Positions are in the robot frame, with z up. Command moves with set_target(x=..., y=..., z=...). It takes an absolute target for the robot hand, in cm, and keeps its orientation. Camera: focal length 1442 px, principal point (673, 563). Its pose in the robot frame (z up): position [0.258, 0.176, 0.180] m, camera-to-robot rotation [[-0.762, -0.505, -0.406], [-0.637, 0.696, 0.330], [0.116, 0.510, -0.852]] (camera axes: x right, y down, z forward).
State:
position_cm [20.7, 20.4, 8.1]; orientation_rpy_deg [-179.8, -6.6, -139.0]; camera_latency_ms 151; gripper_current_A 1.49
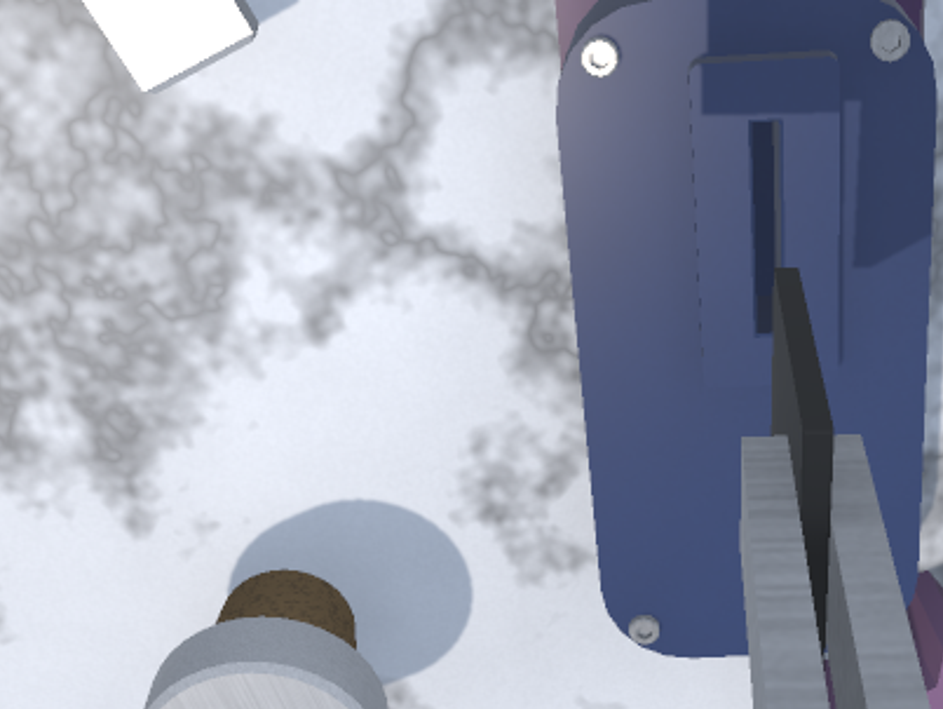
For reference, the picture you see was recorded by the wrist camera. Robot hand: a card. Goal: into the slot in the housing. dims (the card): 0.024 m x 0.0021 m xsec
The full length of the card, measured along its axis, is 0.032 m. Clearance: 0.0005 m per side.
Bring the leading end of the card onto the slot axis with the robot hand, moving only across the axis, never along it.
set_target(x=20.7, y=20.3, z=8.1)

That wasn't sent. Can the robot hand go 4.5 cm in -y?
set_target(x=20.7, y=15.9, z=8.1)
